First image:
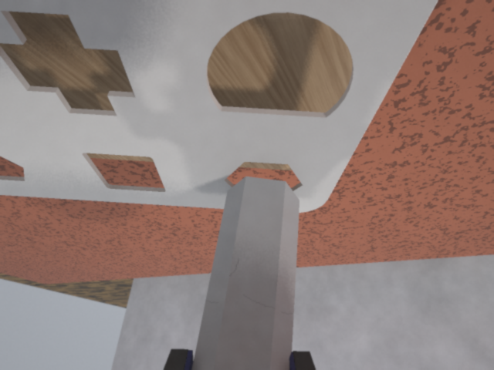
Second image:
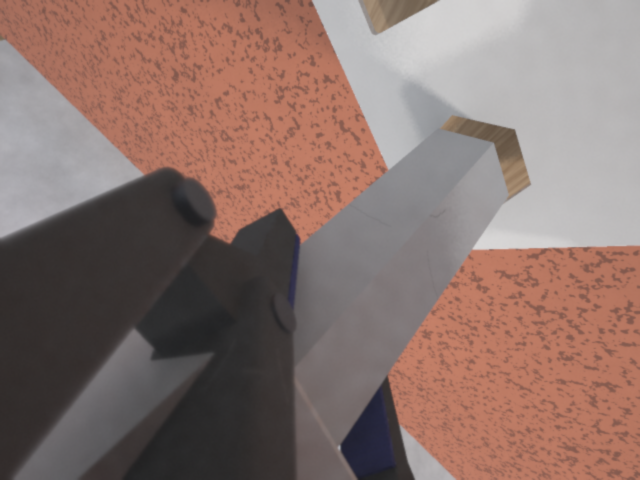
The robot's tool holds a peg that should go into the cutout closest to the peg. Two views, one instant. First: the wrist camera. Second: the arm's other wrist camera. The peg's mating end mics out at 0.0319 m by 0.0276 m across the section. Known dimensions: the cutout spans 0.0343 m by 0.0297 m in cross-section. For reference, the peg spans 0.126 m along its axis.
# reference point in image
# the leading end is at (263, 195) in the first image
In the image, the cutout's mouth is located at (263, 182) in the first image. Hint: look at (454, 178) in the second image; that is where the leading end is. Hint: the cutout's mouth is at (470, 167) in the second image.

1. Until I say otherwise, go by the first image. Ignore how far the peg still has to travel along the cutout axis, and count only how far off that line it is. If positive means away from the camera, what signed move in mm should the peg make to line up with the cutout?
-4 mm
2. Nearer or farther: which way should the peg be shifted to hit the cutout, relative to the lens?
Nearer
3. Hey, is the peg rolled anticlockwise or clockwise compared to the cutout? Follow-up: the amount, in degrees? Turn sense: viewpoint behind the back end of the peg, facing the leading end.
0.5° anticlockwise
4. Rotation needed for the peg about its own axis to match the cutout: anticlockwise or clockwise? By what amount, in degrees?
0.5° clockwise
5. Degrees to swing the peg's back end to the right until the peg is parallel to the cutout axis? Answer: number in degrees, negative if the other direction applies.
4.7
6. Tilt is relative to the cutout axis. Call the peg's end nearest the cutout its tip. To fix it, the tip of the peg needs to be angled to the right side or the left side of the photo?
It needs to be angled to the left side.
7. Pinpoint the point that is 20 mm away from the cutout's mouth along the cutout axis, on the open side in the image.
(262, 225)
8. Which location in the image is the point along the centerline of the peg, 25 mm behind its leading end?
(256, 250)
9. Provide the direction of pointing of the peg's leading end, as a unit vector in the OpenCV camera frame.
[0.14, -0.85, 0.52]
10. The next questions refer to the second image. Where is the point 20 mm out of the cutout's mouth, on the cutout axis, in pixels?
(445, 203)
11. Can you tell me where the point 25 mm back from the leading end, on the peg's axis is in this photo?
(417, 219)
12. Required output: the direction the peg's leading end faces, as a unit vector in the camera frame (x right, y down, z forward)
[0.60, -0.53, 0.60]
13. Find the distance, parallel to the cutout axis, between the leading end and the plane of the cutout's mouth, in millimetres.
4 mm
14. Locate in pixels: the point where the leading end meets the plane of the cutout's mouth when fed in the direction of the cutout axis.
(460, 170)
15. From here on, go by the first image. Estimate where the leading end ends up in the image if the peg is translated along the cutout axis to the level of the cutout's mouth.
(263, 186)
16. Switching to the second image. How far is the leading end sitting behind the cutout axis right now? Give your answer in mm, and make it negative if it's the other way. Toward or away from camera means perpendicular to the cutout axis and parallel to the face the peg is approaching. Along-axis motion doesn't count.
3
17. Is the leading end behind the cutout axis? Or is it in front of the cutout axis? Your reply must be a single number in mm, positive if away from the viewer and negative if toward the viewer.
3
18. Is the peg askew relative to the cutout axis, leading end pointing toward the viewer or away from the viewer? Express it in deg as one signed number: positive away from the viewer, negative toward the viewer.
3.2
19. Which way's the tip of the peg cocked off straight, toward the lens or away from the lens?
Away
